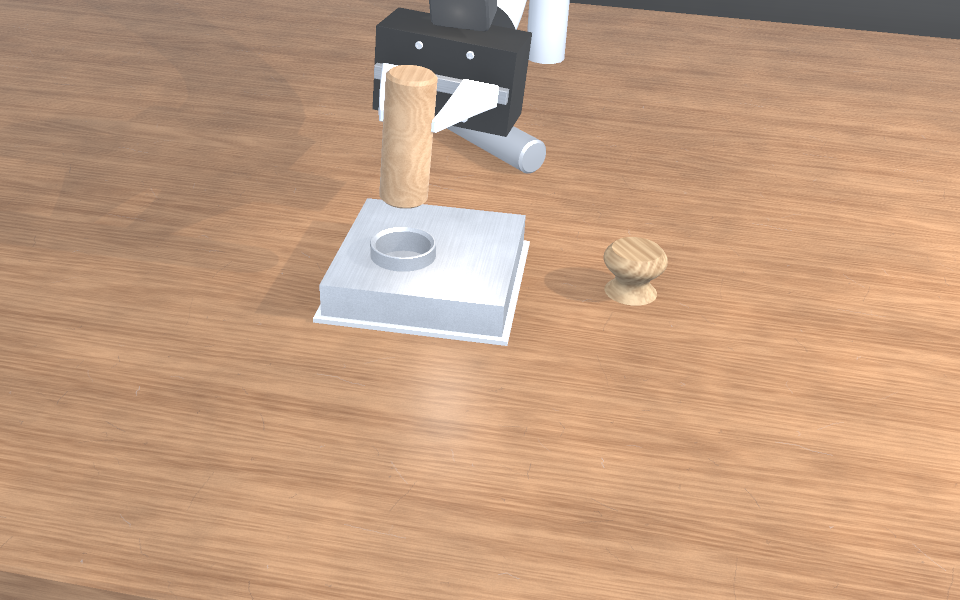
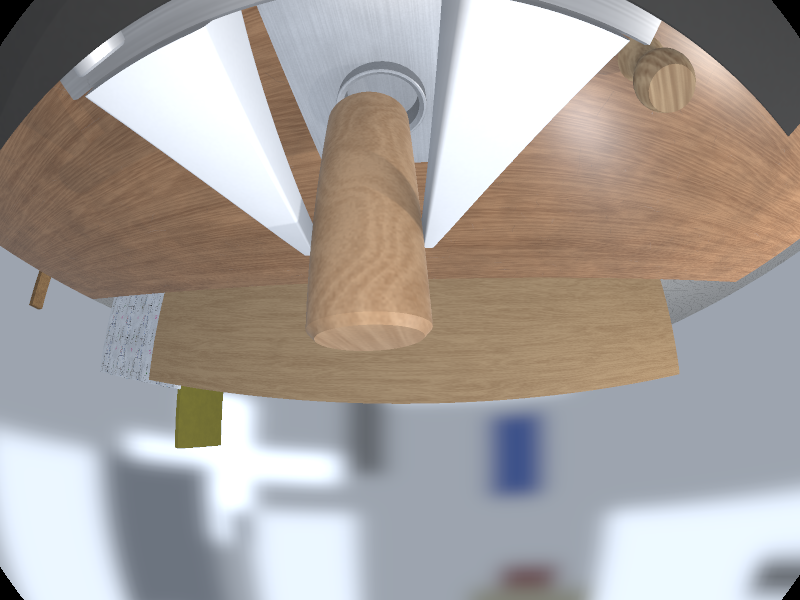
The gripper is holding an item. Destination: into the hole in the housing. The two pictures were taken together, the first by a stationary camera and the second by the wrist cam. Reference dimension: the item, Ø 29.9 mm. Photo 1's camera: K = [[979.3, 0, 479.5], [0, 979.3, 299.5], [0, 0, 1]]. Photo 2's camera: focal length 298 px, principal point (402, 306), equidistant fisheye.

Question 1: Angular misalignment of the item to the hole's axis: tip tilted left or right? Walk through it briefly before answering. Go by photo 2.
Tip at (368, 122)
50 mm back along its center line: (367, 227)
If it were straight, that would be at (356, 227)
The difference has a component of 11.2 px right
At about 3.63 px/mm, that's 11.2 / 3.63 = 3.1 mm
Its rear end leans asin(3.1 / 50) = 4° that way, so its tip points left
Final answer: Left
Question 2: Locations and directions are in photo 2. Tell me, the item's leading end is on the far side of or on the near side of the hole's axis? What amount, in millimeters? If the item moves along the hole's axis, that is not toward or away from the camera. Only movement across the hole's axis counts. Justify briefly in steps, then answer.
Photo 2: tip at (368, 122), hole at (380, 108)
Photo 1: tip at (403, 198), hole at (403, 241)
Let g be the gap along the axis, d the offset away from photo 2's camera, and s the offset to the right in photo 2
s ≈ -4.5 mm
In photo 2 it looks 5.8 mm out along the axis: 0.54 g + 0.84 d + 0.02 s = 5.8
In photo 1 it looks 26.7 mm out along the axis: 0.87 g - 0.44 d - 0.22 s = 26.7
Solving: g = 25.0 mm, d = -9.0 mm
Final answer: Near side, 9.0 mm
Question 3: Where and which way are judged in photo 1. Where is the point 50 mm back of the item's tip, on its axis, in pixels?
(408, 123)
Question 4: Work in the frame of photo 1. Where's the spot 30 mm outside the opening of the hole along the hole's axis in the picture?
(403, 198)
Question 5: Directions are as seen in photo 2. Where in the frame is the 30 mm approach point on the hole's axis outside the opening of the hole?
(377, 148)
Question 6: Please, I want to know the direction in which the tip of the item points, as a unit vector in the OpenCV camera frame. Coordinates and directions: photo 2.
[-0.06, -0.94, 0.33]
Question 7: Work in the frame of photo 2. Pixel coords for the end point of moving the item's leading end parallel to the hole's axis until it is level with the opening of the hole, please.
(372, 91)
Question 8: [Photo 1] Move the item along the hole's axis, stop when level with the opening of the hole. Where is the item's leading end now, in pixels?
(403, 234)
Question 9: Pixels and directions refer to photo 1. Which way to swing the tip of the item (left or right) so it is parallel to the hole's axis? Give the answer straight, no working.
Right
